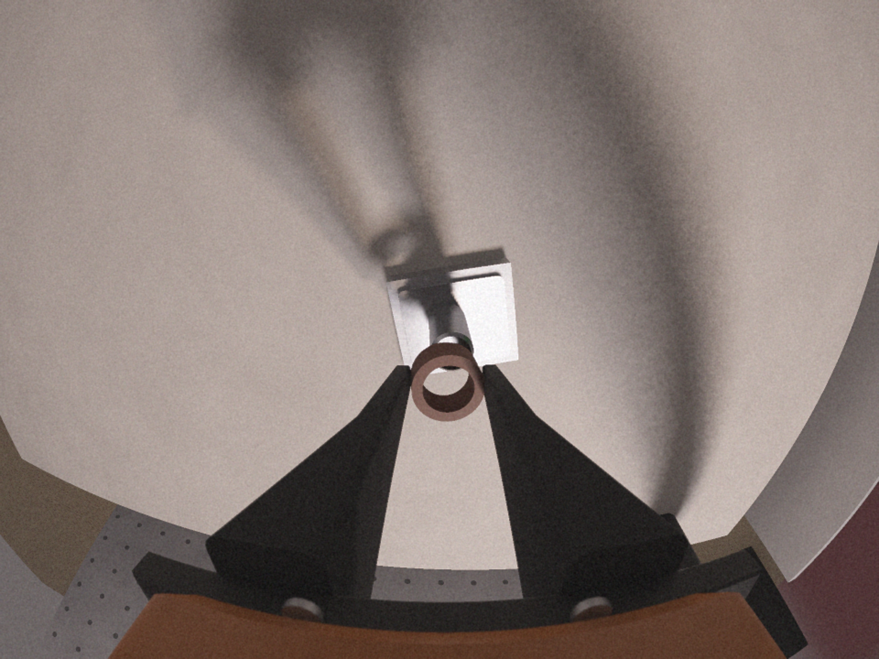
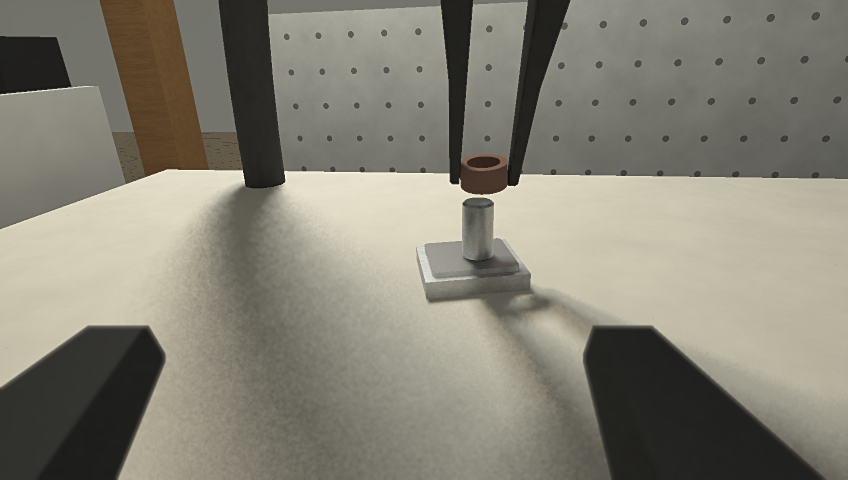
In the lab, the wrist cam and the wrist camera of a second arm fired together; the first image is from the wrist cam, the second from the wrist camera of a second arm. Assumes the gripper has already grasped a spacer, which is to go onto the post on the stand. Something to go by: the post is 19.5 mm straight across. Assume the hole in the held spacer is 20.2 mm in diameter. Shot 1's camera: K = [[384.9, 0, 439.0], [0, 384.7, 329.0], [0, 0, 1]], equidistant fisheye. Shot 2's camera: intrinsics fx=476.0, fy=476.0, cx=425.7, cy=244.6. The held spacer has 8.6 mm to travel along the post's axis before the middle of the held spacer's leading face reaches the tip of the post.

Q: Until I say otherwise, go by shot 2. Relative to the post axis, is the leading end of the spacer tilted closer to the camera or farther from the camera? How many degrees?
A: Farther, 7°
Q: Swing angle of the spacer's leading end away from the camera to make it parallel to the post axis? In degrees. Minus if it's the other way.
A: -7
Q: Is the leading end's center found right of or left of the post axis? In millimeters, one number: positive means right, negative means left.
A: 3
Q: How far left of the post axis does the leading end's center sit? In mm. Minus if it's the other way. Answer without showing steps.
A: -3
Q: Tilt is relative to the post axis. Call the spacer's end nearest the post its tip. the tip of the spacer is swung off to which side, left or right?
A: right
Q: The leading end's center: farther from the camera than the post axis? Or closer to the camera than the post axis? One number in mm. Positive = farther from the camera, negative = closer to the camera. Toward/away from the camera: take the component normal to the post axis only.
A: 5
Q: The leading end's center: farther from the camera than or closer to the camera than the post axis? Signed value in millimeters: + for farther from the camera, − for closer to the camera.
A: 5
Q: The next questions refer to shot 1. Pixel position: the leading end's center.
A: (444, 373)
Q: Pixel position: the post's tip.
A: (452, 353)
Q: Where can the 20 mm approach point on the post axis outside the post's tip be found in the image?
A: (456, 378)
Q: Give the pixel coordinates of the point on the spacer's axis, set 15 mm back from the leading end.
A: (448, 389)
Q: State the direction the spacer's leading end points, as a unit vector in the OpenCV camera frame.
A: [-0.09, -0.30, 0.95]
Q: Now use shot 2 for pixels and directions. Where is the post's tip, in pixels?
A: (478, 201)
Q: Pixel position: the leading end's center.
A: (483, 185)
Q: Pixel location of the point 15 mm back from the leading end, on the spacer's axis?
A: (483, 162)
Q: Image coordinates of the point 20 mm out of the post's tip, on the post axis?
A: (478, 169)
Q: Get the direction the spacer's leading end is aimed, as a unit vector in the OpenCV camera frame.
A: [0.08, 0.87, 0.49]
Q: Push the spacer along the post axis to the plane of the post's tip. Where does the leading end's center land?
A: (483, 198)
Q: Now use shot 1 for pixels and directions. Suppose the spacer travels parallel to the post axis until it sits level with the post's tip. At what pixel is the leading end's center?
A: (443, 363)
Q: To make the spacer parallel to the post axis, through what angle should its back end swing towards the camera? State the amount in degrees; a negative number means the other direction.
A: -7
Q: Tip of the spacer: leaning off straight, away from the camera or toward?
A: Away
